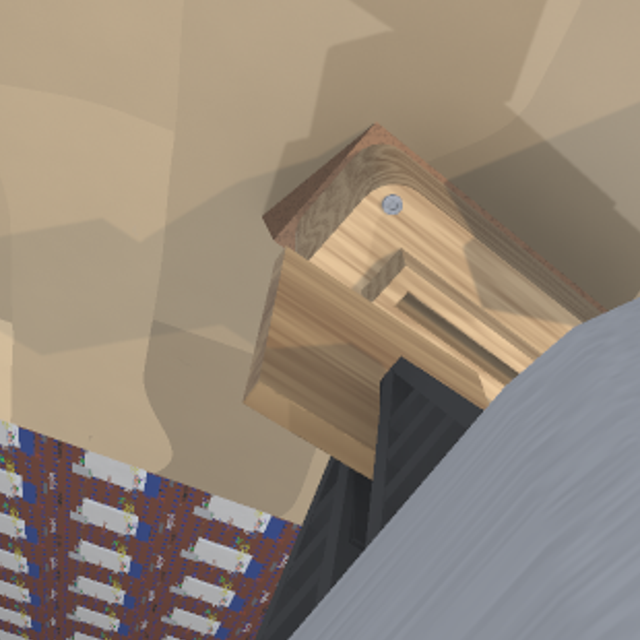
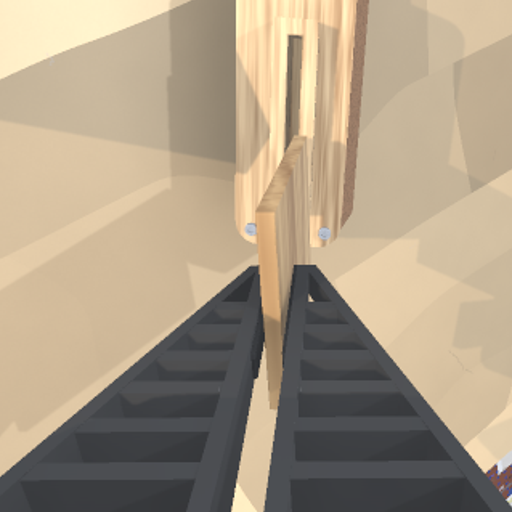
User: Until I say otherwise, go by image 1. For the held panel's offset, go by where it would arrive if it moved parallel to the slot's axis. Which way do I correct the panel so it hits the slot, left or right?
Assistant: right
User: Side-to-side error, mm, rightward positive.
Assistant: -19.0 mm
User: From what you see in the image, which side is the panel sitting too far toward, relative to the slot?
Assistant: The left
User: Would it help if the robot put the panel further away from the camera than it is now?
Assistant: Yes
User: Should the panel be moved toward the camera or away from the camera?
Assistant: away from the camera
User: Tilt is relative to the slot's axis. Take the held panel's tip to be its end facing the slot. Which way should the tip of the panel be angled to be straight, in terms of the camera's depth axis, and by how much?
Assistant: Toward the camera, 7°
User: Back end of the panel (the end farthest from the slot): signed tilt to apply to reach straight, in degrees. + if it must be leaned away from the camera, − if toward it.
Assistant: 7°
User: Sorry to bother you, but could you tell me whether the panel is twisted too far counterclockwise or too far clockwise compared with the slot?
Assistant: Counterclockwise
